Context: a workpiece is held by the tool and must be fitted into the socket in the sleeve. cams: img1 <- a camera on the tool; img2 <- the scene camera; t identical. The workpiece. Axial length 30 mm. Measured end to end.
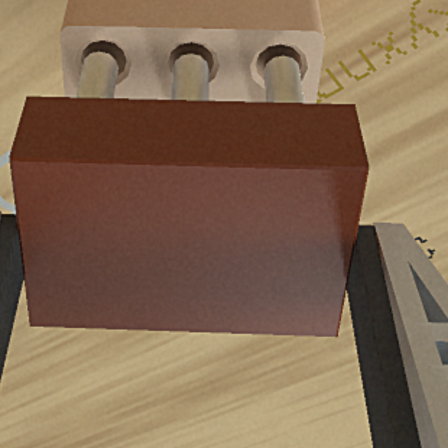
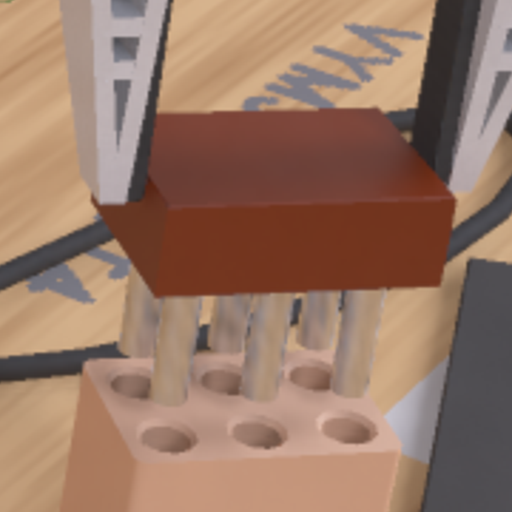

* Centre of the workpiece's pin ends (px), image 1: (189, 108)
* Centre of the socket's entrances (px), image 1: (189, 101)
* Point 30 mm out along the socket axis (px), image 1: (185, 249)
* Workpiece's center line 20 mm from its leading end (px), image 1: (186, 198)
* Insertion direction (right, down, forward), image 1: [0.05, -0.68, 0.73]
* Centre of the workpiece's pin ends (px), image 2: (241, 369)
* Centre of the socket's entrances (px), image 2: (241, 404)
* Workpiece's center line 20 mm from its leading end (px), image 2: (265, 229)
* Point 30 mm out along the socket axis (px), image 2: (280, 199)
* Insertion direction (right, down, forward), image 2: [-0.09, 0.87, 0.48]
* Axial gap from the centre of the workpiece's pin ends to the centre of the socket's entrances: 4.2 mm
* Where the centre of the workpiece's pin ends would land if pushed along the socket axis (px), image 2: (236, 396)
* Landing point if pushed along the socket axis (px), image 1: (190, 91)
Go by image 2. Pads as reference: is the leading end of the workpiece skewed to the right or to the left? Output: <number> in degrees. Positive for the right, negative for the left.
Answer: 0
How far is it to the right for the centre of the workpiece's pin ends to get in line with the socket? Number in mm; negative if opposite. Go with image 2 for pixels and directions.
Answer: +0.7
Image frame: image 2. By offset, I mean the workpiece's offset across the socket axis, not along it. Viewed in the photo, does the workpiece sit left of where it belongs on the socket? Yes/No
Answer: Yes
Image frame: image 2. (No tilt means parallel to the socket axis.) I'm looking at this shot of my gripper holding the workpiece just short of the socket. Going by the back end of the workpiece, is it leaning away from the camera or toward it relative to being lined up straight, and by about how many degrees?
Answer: Away from the camera, 3°
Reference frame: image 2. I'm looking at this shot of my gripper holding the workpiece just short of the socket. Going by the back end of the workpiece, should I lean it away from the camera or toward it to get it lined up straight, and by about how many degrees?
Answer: Toward the camera, 3°
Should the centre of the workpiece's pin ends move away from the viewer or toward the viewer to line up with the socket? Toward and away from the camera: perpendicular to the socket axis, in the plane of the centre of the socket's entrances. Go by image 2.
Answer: Toward
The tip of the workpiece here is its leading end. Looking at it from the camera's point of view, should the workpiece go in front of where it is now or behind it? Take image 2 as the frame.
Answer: front
